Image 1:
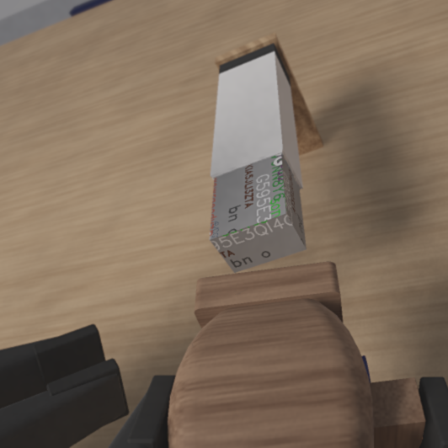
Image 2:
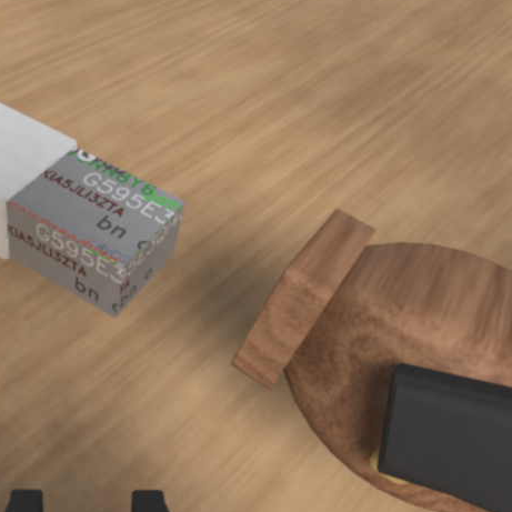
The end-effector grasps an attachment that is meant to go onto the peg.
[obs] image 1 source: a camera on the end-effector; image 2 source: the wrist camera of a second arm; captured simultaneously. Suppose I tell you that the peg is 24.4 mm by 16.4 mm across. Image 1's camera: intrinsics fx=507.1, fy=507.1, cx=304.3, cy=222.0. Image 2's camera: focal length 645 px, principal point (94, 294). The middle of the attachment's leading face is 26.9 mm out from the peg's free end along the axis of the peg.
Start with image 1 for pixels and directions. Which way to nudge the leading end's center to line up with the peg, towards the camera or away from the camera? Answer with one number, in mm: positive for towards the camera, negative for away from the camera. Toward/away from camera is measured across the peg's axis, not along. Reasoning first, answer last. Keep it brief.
Image 1: leading end at (273, 299), peg at (258, 244)
Image 2: leading end at (284, 283), peg at (150, 259)
Let g be the gap along the axis, d the offset away from image 1's camera, and s the offset to the right in image 1
s ≈ 3.4 mm
In image 1 it looks 13.7 mm out along the axis: 0.71 g + 0.7 d - 0.01 s = 13.7
In image 2 it looks -8.5 mm across the axis (down is positive): 0.9 d - 0.44 s = -8.5
Solving: g = 27.0 mm, d = -7.8 mm
Final answer: -7.8

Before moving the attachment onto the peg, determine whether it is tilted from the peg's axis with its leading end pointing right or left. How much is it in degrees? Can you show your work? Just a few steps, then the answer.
Leading end at (273, 299)
30 mm back along its center line: (278, 417)
If it were straight, that would be at (278, 413)
The difference has a component of 0.1 px right
At about 4.8 px/mm, that's 0.1 / 4.8 = 0.0 mm
Its rear end leans asin(0.0 / 30) = 0° that way
Final answer: 0°

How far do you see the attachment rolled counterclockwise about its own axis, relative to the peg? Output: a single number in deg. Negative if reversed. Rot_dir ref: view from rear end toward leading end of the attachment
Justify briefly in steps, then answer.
Across its leading end, its midline runs from (208, 307) to (338, 290)
Matched to the peg, that would run from (214, 315) to (335, 281)
So it's rolled about 15° clockwise
Final answer: -15

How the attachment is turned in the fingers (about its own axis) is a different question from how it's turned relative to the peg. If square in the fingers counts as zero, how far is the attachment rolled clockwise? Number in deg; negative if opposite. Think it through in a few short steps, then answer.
Across its leading end, its midline runs from (208, 307) to (338, 290)
Square in the fingers, that would run from (206, 302) to (338, 295)
So it's rolled about 7° counterclockwise
Final answer: -7

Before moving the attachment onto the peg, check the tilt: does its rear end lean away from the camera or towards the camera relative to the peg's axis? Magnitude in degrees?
Away, 4°
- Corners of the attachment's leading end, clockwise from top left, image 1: (194, 277), (335, 259), (341, 317), (219, 332)
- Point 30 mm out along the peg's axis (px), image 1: (260, 328)
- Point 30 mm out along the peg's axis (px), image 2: (277, 328)
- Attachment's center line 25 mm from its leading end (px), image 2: (402, 353)
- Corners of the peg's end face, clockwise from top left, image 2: (185, 201), (173, 253), (115, 318), (123, 267)
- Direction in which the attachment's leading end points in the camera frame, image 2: [-0.80, -0.53, 0.30]
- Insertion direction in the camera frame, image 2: [-0.82, -0.48, 0.33]
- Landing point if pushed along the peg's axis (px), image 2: (169, 224)
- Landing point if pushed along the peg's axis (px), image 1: (269, 225)

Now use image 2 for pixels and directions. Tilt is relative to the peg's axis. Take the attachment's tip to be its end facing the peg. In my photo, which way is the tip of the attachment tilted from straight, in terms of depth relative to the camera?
Toward the camera
